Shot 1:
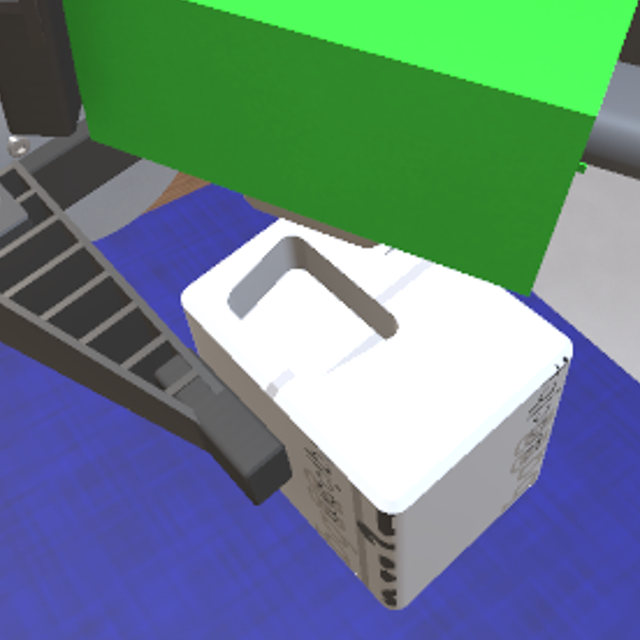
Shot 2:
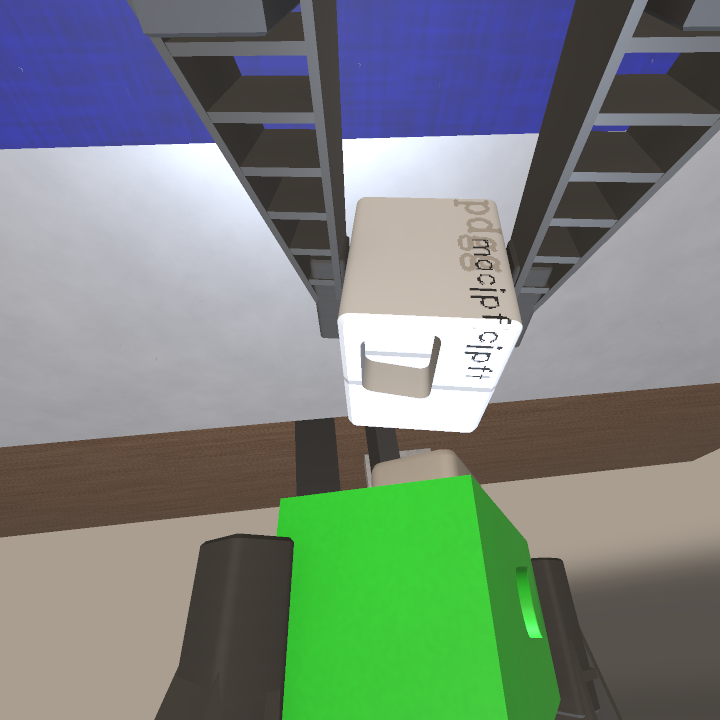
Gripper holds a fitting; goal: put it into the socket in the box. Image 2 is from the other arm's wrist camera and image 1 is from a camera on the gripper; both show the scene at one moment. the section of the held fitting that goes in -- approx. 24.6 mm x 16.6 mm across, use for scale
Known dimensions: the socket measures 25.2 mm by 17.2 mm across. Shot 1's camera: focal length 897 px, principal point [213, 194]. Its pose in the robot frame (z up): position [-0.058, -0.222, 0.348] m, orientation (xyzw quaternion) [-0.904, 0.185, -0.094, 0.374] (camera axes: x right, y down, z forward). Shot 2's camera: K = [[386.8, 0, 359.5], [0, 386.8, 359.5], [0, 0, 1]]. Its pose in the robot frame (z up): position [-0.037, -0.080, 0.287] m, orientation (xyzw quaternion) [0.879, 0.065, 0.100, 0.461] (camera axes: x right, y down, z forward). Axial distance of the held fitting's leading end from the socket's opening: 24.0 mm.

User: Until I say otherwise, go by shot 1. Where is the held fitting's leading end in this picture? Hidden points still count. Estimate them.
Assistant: [331, 186]

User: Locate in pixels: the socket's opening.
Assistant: [305, 307]

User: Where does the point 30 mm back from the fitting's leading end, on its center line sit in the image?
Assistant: [343, 4]

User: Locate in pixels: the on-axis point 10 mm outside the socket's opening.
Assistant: [299, 269]

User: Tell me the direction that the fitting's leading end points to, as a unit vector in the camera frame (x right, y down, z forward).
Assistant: [0.06, 0.65, 0.76]

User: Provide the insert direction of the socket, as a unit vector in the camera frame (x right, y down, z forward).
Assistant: [0.16, 0.64, 0.75]

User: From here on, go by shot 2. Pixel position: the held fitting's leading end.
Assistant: [427, 472]

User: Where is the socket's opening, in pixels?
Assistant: [397, 368]

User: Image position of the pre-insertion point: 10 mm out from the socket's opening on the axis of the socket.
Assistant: [396, 406]

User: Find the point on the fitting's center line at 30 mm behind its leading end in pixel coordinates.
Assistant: [444, 666]

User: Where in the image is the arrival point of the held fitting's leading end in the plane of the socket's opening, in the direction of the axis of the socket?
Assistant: [425, 372]

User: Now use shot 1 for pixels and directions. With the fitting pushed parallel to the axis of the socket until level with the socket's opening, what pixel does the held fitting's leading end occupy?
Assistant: [340, 287]

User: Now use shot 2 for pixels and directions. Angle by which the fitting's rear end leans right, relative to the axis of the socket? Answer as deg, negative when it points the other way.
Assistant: 4

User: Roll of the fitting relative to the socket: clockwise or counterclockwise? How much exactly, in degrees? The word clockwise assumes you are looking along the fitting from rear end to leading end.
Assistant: Counterclockwise, 24°

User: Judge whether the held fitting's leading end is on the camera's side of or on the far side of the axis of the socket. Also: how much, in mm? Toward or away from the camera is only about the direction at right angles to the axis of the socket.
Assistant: Far side, 1.5 mm

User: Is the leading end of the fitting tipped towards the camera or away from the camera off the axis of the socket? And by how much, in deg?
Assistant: Towards, 4°

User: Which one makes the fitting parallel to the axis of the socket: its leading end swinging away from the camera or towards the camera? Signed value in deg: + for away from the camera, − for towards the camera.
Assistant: 4
